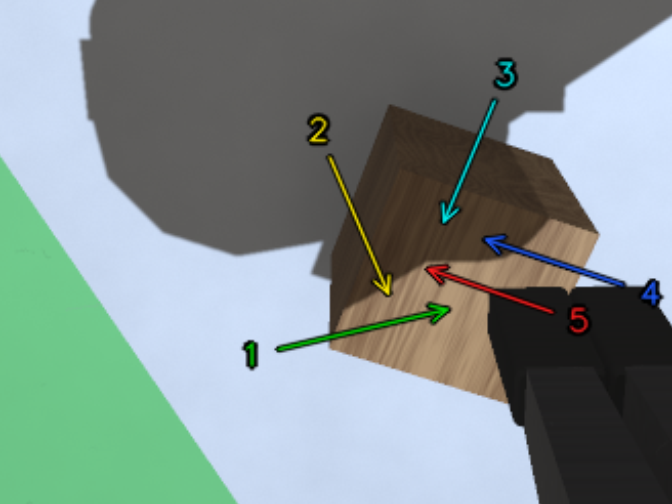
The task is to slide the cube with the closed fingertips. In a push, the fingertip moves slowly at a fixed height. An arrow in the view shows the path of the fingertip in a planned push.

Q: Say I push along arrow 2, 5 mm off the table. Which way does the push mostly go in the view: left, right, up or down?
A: down

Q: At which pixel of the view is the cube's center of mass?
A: (449, 246)

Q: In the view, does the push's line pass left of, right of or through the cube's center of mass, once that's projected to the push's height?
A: Left of it

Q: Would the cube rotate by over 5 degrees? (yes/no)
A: yes
